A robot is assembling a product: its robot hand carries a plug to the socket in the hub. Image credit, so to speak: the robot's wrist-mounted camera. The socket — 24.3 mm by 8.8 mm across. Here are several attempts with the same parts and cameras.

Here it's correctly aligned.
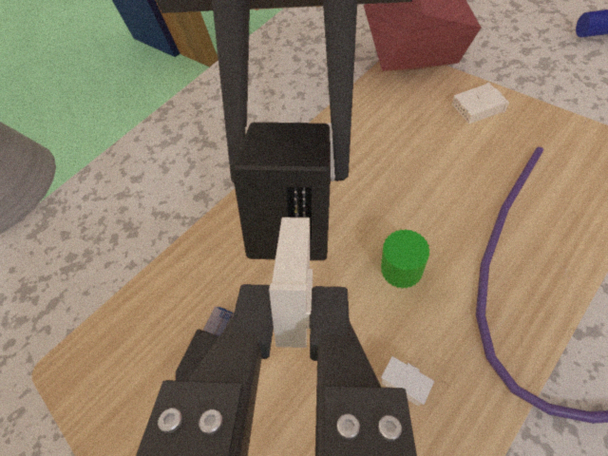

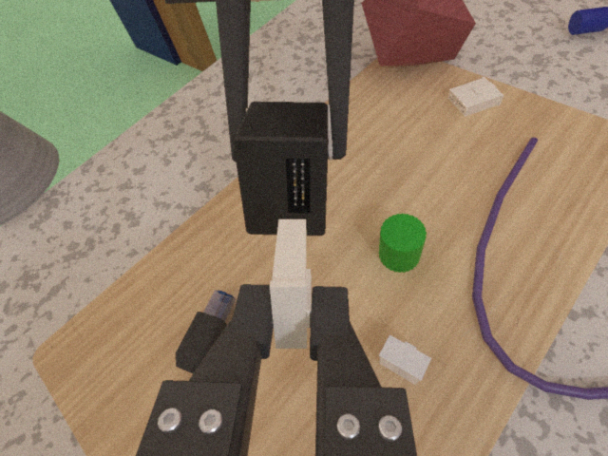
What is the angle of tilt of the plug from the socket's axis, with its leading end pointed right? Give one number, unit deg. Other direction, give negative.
-2
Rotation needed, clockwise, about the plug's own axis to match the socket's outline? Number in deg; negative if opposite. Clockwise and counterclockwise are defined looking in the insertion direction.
0
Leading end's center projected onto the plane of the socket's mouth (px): (298, 203)
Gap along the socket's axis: 26 mm

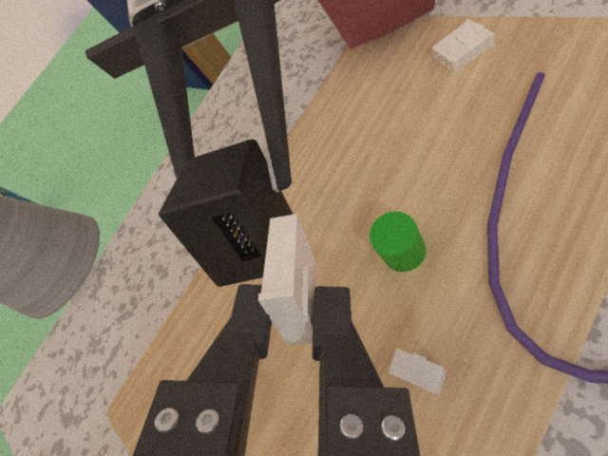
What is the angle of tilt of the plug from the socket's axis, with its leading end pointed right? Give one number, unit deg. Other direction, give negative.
-2
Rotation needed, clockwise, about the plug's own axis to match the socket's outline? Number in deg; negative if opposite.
-5
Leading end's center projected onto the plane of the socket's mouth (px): (296, 217)
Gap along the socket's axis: 12 mm

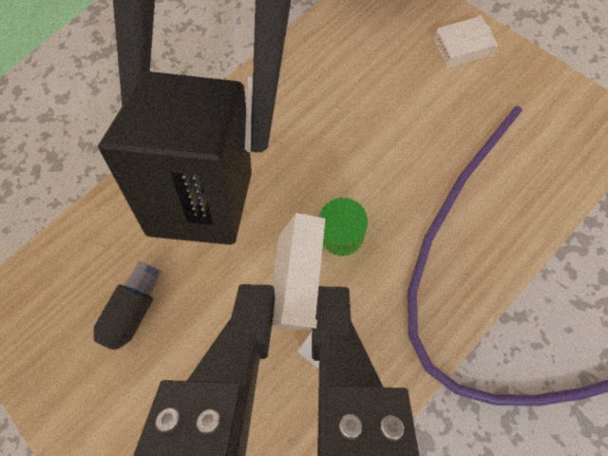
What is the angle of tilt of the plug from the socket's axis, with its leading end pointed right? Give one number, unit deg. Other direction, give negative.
-2
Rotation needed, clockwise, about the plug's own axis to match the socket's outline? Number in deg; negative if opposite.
-14
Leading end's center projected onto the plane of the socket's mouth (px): (301, 213)
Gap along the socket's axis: 5 mm

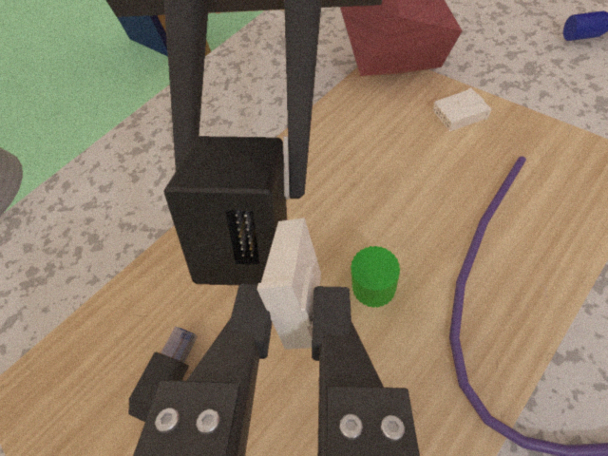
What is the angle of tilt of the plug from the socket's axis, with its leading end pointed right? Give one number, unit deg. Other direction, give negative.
4
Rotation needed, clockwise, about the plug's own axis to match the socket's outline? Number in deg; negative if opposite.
14
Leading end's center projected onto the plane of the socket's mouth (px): (301, 243)
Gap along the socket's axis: 2 mm

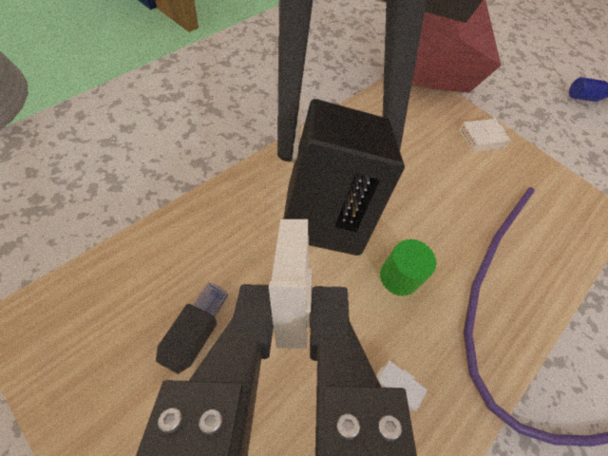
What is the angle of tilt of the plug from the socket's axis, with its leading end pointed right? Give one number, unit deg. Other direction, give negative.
-1
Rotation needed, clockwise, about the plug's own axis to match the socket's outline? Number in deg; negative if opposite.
15
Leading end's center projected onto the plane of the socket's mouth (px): (298, 218)
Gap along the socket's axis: 16 mm

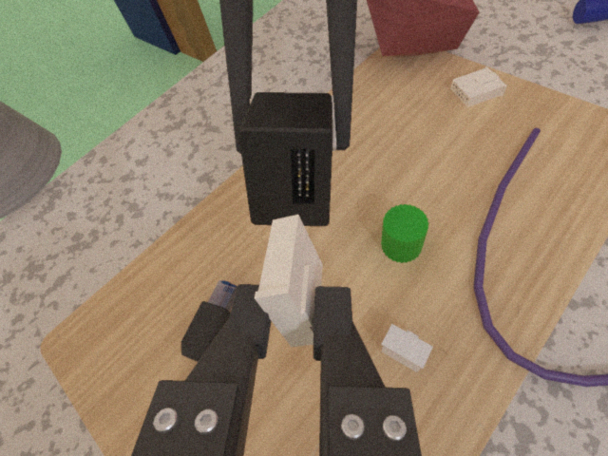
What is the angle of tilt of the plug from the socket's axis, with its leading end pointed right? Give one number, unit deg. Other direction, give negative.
1
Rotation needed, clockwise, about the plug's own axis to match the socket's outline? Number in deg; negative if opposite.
19
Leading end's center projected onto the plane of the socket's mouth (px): (303, 191)
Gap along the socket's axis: 30 mm

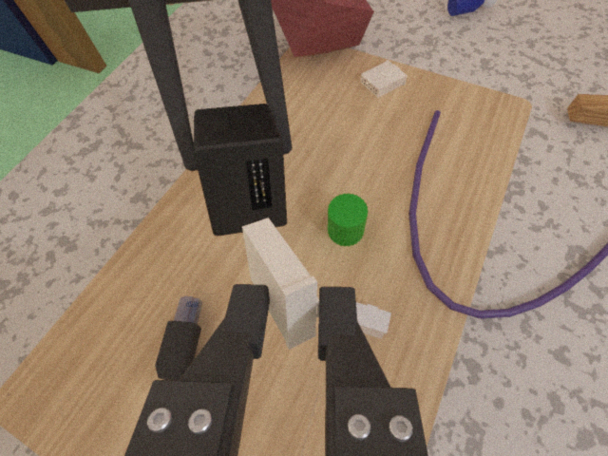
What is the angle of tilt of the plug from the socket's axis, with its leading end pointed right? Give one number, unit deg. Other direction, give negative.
-16
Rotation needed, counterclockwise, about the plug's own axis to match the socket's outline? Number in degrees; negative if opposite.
0
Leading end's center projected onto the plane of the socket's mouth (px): (246, 183)
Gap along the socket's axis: 39 mm
